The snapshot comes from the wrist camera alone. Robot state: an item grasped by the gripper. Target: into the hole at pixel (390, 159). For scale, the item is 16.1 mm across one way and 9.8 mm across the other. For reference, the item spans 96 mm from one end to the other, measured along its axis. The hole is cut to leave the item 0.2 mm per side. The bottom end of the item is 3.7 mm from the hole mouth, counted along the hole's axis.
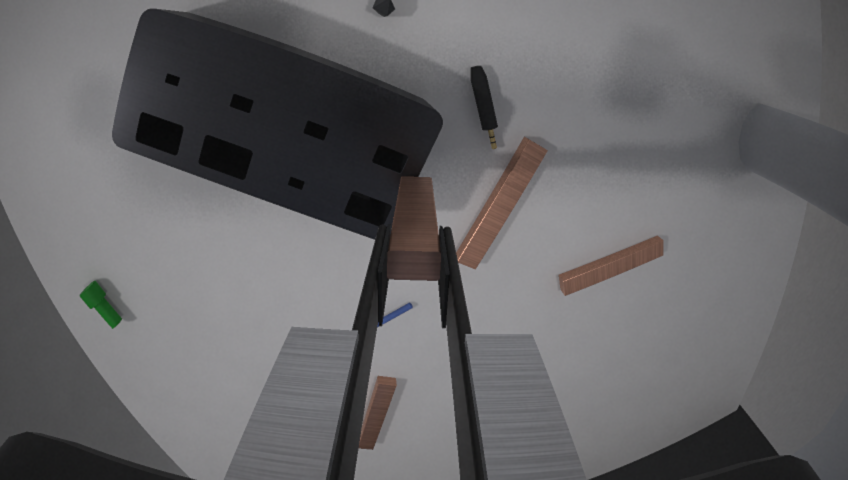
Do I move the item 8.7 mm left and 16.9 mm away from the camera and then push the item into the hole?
Not yet. That move goes the wrong way. Tilt the item's back end 6° right and 7° away from the camera, pivoting on its tip. Turn it 23° clockwise, as seen from its back end. Shift the item 8.7 mm left and 16.9 mm toward the camera. Then slide it straight in.
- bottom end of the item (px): (416, 186)
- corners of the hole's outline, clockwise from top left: (379, 144), (408, 156), (400, 173), (371, 162)
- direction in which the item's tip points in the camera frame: [0.02, -0.37, 0.93]
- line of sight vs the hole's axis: 16°
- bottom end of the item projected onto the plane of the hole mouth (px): (415, 183)
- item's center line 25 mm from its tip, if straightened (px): (422, 203)
